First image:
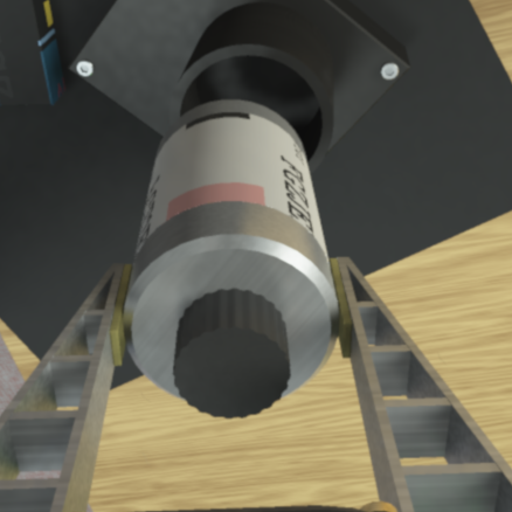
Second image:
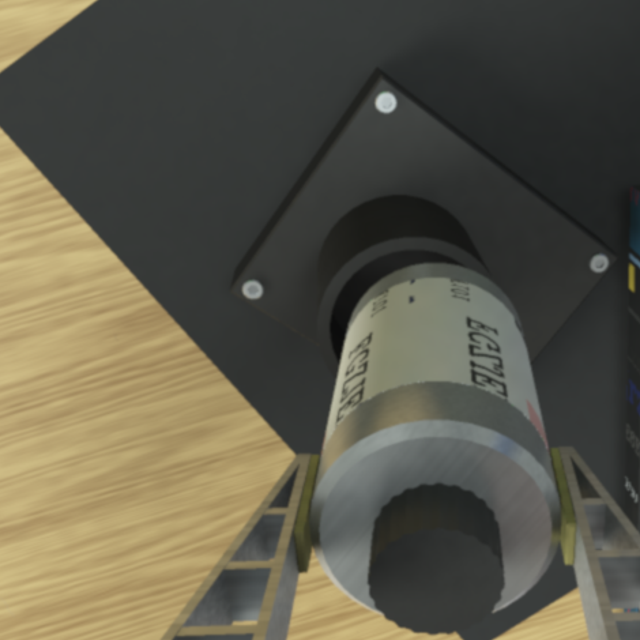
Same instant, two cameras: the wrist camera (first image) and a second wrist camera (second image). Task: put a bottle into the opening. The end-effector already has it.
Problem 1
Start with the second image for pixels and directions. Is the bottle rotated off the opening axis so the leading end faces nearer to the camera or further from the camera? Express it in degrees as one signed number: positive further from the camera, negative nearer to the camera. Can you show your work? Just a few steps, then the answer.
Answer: Leading end at (435, 342)
50 mm back along its center line: (435, 451)
If it were straight, that would be at (466, 441)
The difference has a component of 2.0 px further from the camera
At about 4.31 px/mm, that's 2.0 / 4.31 = 0.5 mm
Its tail end leans asin(0.5 / 50) = 1° that way, so its leading end points nearer to the camera
Answer: -1
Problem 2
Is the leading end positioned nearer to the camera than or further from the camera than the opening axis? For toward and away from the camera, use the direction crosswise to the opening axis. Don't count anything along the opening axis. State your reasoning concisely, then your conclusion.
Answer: The second image: leading end at (435, 342), opening at (412, 328)
The first image: leading end at (231, 167), opening at (250, 123)
Let g be the gap along the axis, d the offset away from the second image's camera, and s the offset to the right in the second image
s ≈ 4.7 mm
In the second image it looks 4.8 mm out along the axis: 0.39 g + 0.92 d - 0.02 s = 4.8
In the first image it looks 13.8 mm out along the axis: 0.43 g - 0.82 d + 0.39 s = 13.8
Solving: g = 21.0 mm, d = -3.6 mm
Answer: Nearer
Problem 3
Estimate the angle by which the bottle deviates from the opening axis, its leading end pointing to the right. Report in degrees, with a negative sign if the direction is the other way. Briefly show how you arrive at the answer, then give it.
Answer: Leading end at (435, 342)
50 mm back along its center line: (435, 451)
If it were straight, that would be at (466, 441)
The difference has a component of 32.1 px to the left
At about 5.02 px/mm, that's 32.1 / 5.02 = 6.4 mm
Its tail end leans asin(6.4 / 50) = 7° that way, so its leading end points to the right
Answer: +7
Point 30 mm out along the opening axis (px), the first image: (240, 168)
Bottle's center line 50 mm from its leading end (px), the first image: (231, 261)
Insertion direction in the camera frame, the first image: [0.09, -0.47, 0.88]
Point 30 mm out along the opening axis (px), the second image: (424, 375)
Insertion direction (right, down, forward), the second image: [-0.15, -0.39, 0.91]
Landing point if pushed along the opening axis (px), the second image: (425, 311)
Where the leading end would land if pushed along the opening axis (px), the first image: (239, 136)
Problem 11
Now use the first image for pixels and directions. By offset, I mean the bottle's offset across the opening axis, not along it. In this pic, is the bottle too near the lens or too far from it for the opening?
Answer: Too far
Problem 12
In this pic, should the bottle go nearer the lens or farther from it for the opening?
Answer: Nearer
